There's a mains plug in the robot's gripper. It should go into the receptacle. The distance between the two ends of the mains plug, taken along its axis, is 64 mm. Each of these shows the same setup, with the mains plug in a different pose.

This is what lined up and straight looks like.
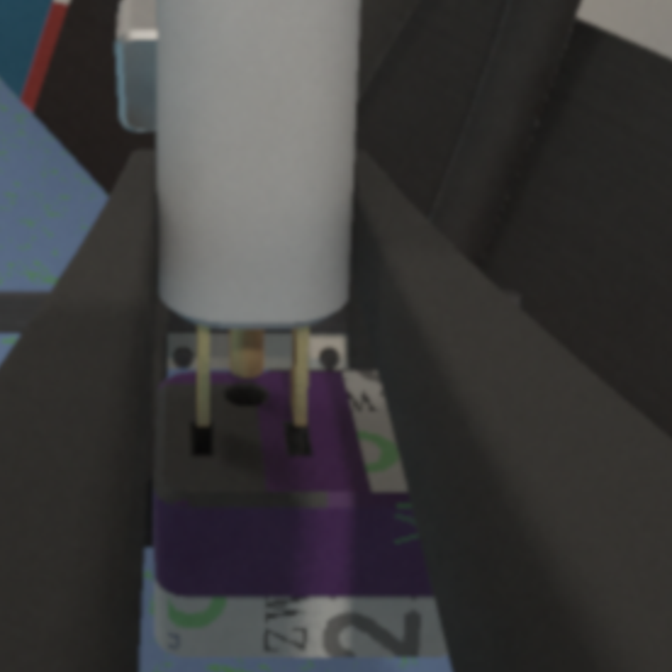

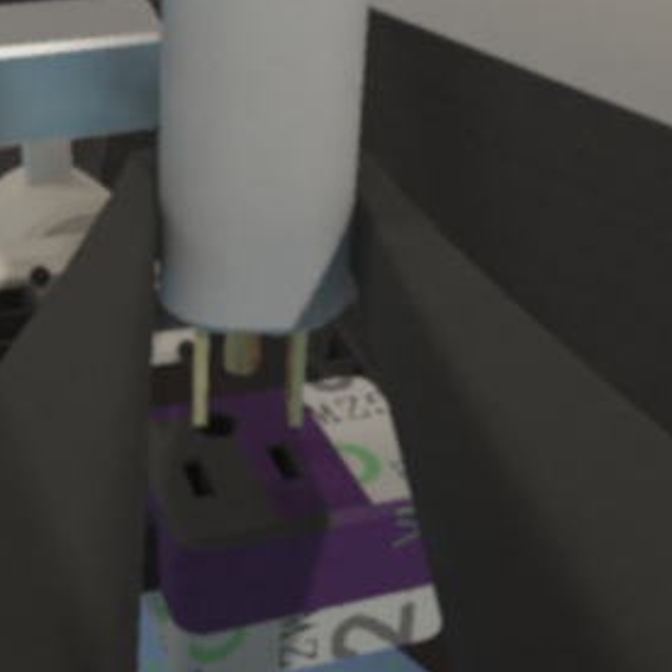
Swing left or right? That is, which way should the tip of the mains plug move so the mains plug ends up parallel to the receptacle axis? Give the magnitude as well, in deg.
1 deg right
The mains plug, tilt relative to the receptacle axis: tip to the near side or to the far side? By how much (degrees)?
0 deg
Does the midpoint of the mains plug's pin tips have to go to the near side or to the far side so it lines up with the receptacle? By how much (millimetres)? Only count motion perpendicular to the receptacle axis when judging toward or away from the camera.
2.3 mm to the far side
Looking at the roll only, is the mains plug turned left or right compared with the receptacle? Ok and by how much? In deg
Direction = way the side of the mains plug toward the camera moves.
16 deg left
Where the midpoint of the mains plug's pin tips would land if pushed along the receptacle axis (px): x=241, y=457
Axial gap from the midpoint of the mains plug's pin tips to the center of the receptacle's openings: 10.8 mm

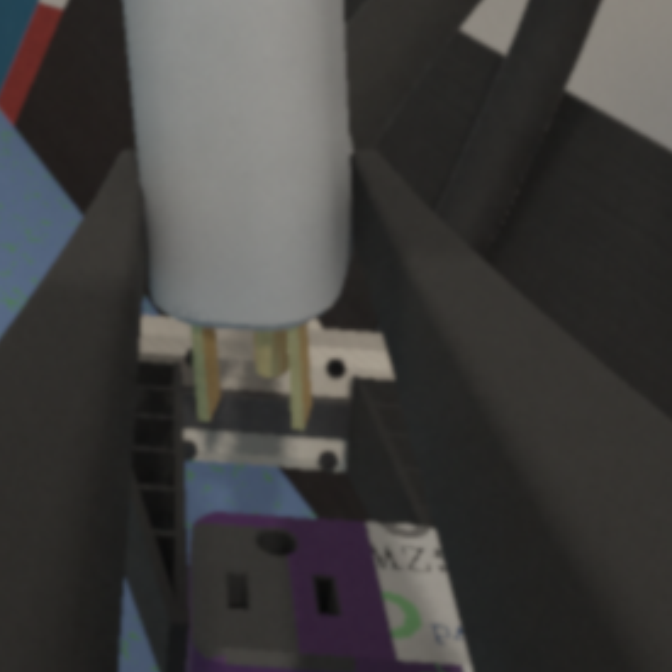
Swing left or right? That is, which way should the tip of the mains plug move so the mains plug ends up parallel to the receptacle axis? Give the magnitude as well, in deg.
9 deg left
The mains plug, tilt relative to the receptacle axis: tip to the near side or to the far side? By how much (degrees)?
2 deg to the far side
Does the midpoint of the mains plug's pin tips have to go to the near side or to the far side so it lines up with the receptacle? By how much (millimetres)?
3.6 mm to the far side
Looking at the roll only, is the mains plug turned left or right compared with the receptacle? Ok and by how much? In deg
16 deg left
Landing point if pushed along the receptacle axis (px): x=242, y=577
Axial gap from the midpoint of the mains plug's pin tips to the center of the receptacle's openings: 29.9 mm

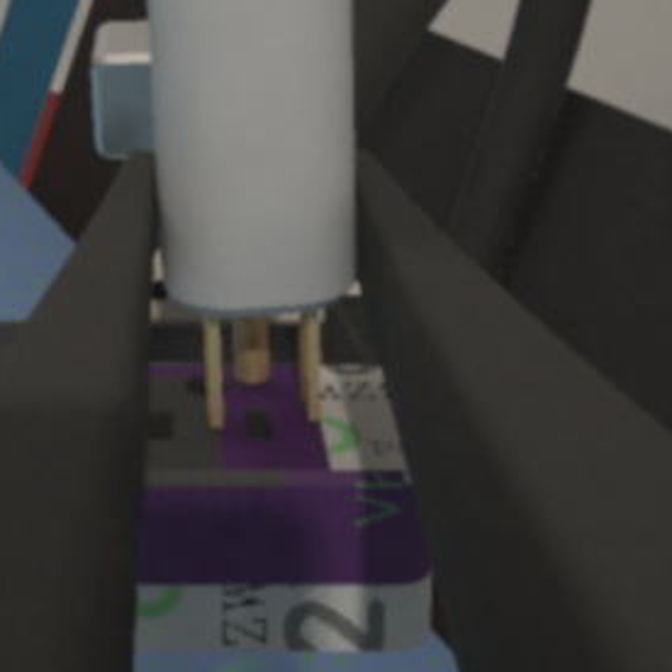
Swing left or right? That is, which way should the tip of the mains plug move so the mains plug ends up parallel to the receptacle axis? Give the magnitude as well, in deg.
2 deg left
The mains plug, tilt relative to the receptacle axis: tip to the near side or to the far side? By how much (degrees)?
1 deg to the near side
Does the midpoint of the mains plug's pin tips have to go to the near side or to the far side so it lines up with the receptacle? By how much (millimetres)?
0.5 mm to the near side
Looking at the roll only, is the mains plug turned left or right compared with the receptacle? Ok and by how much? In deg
4 deg right
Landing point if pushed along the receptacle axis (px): x=257, y=404
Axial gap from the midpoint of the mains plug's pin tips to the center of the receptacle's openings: 0.9 mm

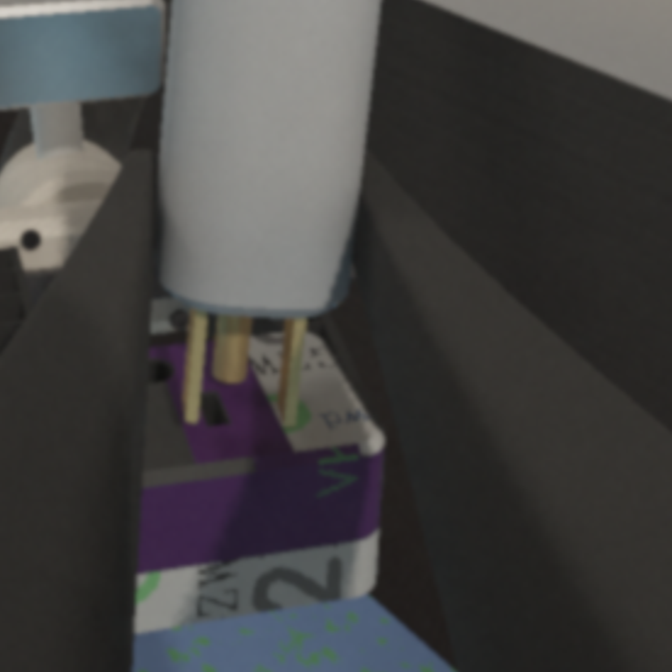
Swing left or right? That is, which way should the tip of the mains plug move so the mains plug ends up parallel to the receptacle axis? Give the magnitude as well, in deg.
4 deg right
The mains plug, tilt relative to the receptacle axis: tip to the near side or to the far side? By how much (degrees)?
7 deg to the near side
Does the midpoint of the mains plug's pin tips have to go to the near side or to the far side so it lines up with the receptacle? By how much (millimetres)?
5.4 mm to the far side
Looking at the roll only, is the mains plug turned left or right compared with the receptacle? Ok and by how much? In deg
9 deg left
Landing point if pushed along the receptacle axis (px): x=233, y=416
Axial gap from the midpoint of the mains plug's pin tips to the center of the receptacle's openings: 3.0 mm

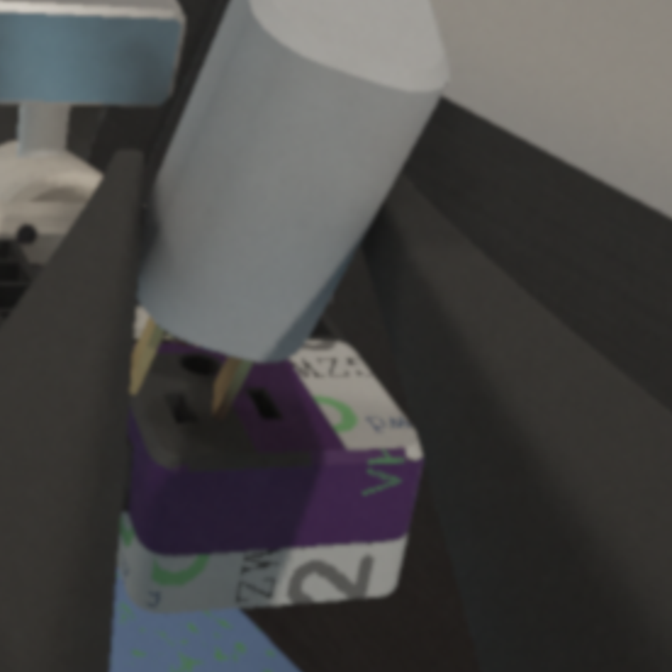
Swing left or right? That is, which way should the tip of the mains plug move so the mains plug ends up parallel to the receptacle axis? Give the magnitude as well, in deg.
13 deg right
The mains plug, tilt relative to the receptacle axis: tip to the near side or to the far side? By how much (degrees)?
14 deg to the far side
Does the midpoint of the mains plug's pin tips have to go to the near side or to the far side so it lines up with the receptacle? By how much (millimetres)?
2.1 mm to the far side
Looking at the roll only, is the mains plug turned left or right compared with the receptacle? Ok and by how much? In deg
16 deg left
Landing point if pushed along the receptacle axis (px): x=174, y=385
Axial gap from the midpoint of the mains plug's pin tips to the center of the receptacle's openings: 3.5 mm

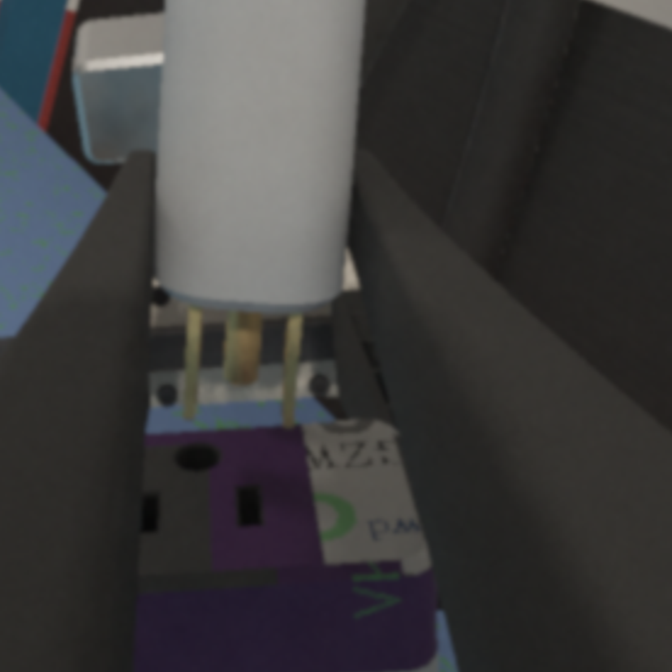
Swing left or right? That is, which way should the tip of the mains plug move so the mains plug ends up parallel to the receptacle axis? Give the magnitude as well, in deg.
7 deg right
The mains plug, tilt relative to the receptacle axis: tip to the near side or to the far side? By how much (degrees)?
7 deg to the near side
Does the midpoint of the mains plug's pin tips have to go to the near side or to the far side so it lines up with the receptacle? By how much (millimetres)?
8.3 mm to the near side
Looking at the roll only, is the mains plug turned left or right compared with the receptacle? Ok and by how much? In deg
4 deg left
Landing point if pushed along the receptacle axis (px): x=242, y=443
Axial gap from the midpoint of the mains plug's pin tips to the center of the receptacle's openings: 6.9 mm

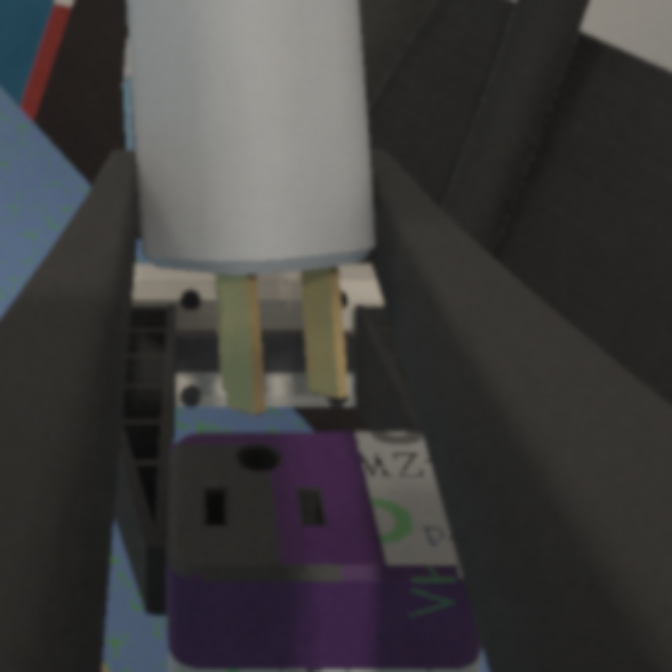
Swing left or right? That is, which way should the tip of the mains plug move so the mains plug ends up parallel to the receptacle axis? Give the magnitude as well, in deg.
5 deg left
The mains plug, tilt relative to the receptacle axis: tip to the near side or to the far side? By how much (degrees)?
20 deg to the near side
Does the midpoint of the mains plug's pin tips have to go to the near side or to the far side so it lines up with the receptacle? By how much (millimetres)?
5.8 mm to the far side
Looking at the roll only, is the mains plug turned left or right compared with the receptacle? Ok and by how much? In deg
32 deg right
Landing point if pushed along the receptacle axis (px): x=262, y=508
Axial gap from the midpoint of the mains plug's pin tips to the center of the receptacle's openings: 16.6 mm
